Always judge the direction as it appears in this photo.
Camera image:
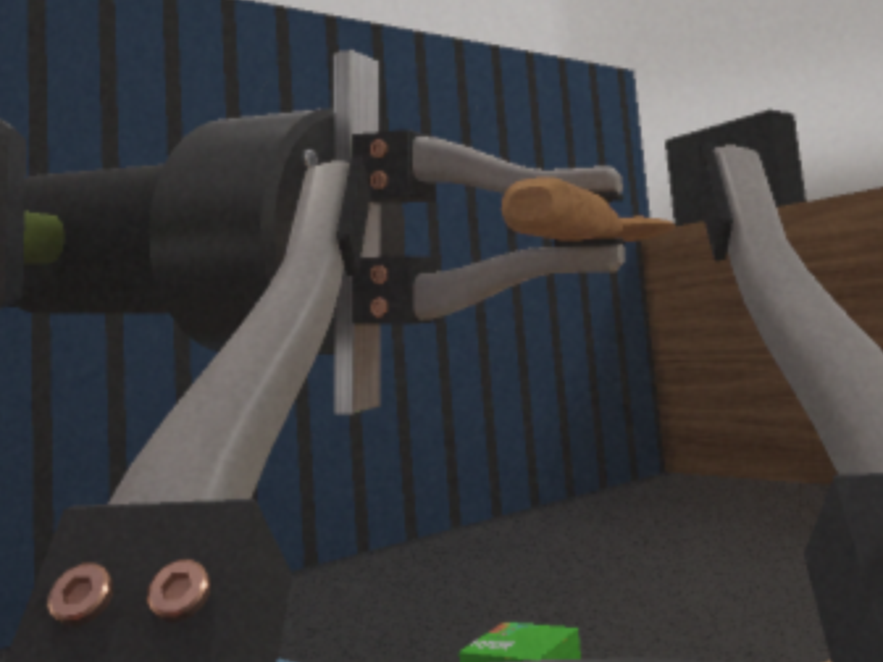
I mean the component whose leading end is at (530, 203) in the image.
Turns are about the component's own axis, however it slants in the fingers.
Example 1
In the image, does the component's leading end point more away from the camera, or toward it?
toward
